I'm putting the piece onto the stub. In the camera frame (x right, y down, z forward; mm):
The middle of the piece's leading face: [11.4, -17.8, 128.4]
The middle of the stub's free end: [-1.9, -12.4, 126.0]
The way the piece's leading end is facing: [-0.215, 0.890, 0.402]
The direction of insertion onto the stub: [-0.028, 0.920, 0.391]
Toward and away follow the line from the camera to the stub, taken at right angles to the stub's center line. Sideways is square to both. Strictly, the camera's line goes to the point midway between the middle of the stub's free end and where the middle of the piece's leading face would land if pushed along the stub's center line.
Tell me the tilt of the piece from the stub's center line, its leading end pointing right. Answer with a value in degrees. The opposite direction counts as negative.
-11

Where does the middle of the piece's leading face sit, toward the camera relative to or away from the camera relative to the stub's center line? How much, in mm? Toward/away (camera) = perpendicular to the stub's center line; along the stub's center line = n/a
away, 5.0 mm

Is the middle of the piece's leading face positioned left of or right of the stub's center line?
right

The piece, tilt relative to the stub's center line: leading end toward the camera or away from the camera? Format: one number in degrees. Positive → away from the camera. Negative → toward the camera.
1
